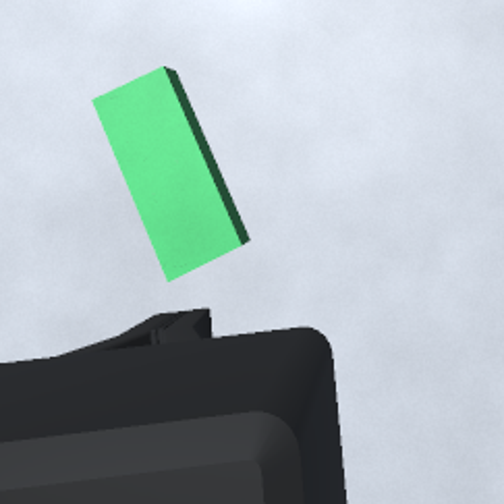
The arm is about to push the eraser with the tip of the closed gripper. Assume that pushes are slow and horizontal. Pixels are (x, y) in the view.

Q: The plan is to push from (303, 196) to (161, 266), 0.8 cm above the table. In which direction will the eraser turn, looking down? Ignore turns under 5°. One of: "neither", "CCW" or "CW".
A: CW
